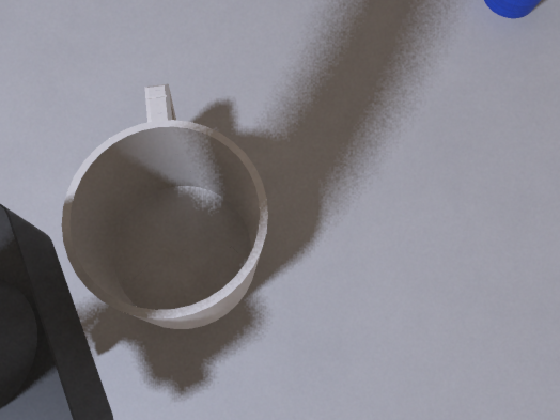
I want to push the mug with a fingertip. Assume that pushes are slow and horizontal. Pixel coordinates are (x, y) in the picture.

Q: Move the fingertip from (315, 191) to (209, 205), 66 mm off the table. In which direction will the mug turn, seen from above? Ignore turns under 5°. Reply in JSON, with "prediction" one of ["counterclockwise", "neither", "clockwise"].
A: {"prediction": "neither"}

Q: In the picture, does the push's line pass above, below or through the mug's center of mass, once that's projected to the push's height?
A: Through it

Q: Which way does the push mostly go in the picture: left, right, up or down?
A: left
